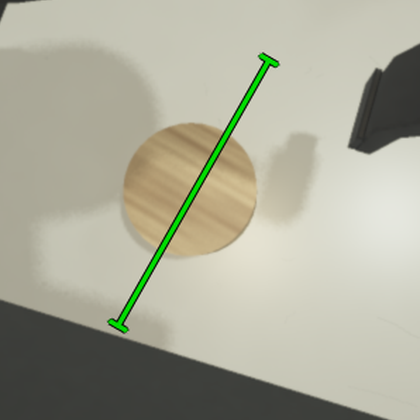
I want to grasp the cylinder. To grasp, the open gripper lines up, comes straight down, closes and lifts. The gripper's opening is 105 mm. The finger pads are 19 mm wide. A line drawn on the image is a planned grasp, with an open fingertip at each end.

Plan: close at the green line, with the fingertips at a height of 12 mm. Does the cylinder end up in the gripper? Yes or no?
Yes
